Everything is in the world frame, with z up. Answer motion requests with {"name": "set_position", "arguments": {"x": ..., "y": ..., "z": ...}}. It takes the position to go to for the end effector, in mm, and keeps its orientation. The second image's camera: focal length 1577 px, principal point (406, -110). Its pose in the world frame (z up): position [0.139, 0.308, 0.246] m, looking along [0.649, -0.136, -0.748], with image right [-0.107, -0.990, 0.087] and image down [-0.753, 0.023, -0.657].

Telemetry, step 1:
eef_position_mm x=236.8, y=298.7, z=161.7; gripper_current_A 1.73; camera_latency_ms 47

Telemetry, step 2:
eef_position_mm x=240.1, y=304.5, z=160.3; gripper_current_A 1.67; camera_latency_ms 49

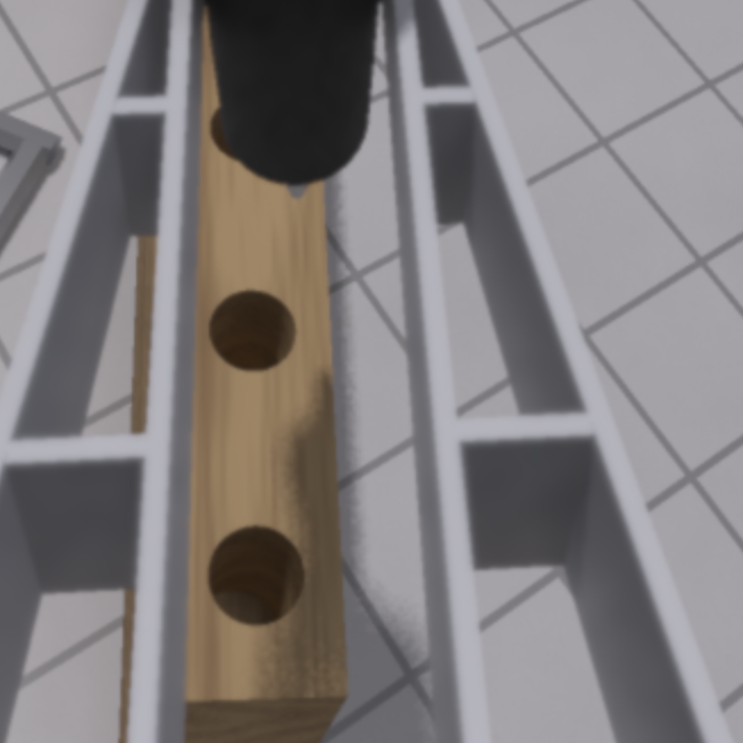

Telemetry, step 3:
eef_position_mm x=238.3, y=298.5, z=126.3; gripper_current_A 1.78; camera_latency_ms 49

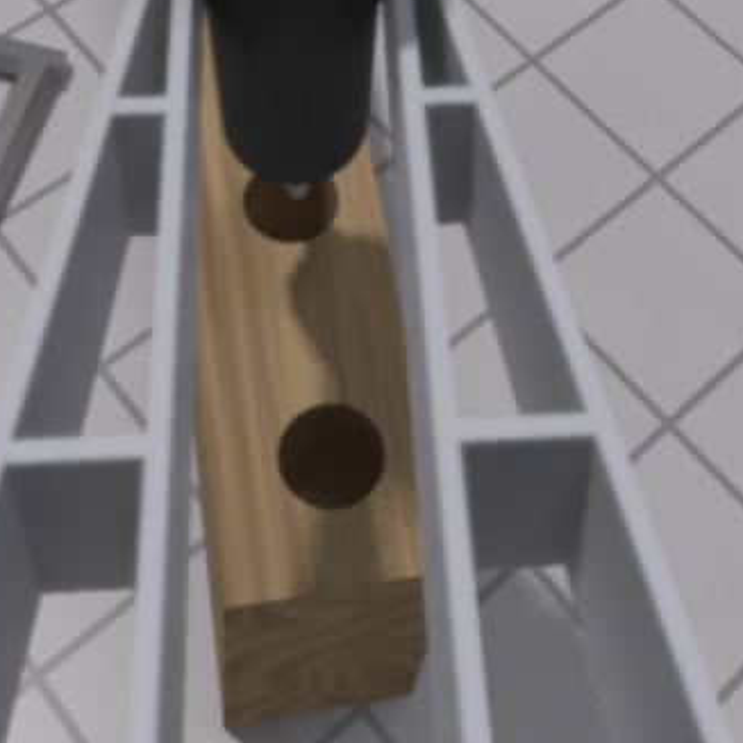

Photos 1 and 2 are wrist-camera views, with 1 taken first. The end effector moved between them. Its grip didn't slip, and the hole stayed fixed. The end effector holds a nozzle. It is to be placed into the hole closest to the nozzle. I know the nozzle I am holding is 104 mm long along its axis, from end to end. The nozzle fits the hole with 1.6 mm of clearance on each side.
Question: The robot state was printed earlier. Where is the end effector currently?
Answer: x=238.3, y=298.5, z=126.3

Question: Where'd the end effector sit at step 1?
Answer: x=236.8, y=298.7, z=161.7

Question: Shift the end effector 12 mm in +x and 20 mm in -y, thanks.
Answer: {"name": "set_position", "arguments": {"x": 250.3, "y": 278.5, "z": 126.3}}
